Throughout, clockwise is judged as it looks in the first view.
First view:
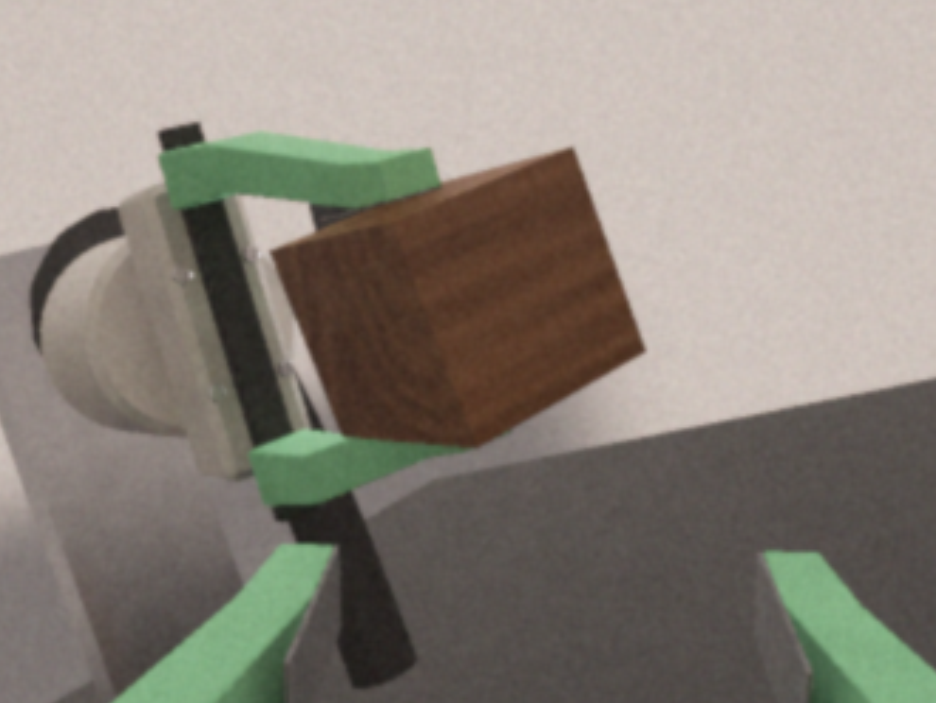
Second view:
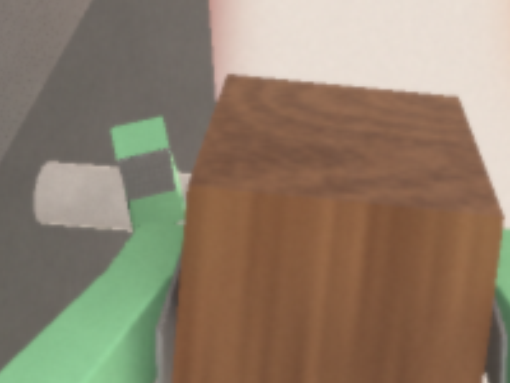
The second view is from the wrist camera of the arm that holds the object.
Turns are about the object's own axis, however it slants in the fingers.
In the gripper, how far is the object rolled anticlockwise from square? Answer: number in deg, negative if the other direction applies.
+5
